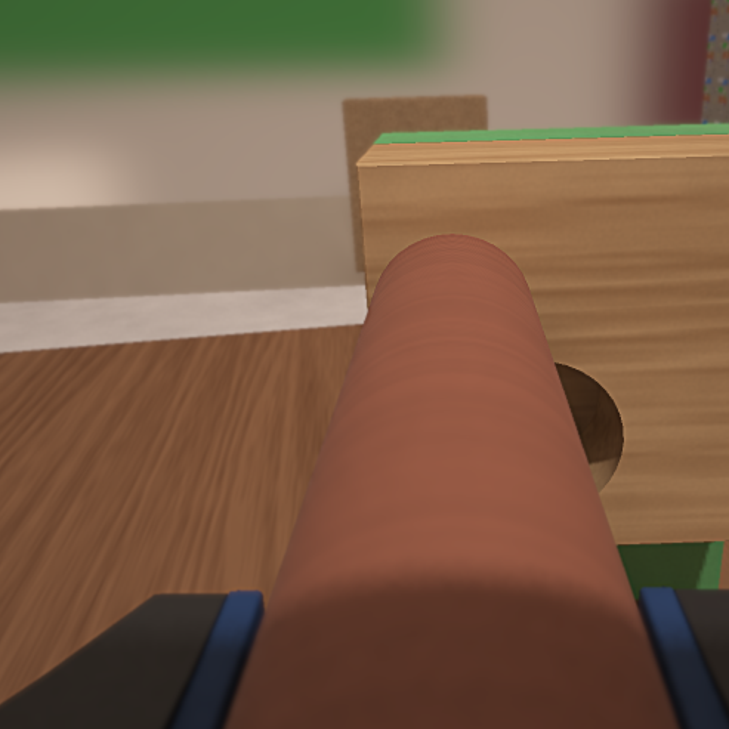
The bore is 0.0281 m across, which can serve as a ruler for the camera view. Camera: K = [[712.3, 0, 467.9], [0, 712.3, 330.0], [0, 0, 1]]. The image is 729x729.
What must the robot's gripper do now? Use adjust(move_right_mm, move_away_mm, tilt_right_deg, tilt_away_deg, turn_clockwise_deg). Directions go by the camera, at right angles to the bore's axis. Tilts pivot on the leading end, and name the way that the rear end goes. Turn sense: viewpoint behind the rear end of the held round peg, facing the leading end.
adjust(9.3, 23.1, 0, 0, 0)
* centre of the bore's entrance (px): (533, 444)
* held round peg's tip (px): (452, 312)
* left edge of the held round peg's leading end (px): (373, 322)
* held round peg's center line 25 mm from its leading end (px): (452, 387)
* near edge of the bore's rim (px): (523, 361)

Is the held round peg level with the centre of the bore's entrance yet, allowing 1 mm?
yes
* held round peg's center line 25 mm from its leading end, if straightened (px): (452, 388)
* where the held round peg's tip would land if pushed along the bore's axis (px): (452, 312)
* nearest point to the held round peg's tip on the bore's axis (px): (533, 444)
